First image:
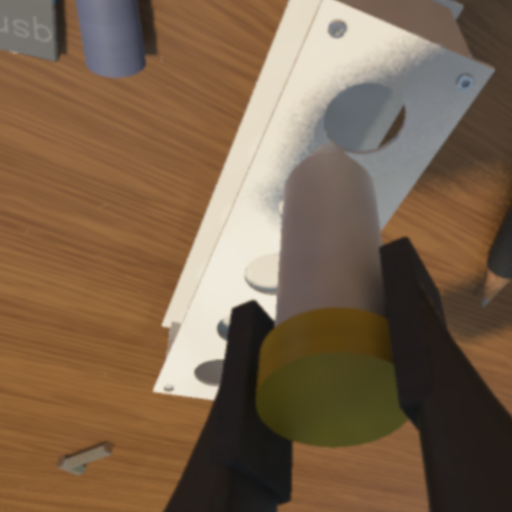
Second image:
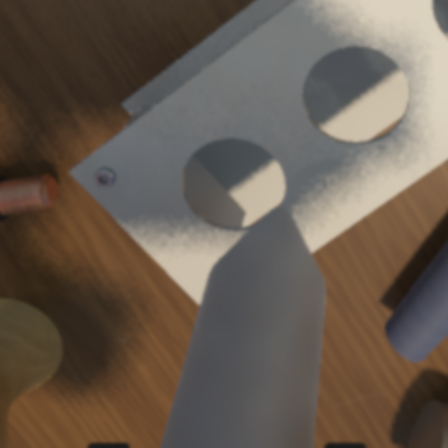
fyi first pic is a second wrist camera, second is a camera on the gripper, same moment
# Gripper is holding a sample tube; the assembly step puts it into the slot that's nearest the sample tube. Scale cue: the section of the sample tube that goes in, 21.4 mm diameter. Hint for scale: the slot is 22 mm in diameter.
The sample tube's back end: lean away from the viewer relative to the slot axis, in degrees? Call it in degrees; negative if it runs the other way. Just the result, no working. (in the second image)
8

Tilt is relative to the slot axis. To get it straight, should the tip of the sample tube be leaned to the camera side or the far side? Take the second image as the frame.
Lean it 8° to the far side.
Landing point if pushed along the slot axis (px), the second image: (284, 194)
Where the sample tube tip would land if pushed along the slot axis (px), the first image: (325, 131)
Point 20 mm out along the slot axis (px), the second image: (214, 241)
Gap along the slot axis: 8.8 mm
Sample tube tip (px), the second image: (279, 217)
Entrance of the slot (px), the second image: (233, 185)
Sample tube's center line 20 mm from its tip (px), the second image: (265, 293)

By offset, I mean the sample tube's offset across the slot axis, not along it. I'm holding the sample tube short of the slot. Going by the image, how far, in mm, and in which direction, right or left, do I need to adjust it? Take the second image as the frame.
10.9 mm, left

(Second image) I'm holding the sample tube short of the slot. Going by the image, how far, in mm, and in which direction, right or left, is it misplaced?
10.9 mm, right
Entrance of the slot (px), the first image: (365, 120)
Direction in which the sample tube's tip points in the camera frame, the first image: [-0.03, -0.68, 0.73]
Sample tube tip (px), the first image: (327, 152)

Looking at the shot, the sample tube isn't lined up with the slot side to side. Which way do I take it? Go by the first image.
Right

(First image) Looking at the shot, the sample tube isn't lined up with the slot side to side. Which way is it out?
Left
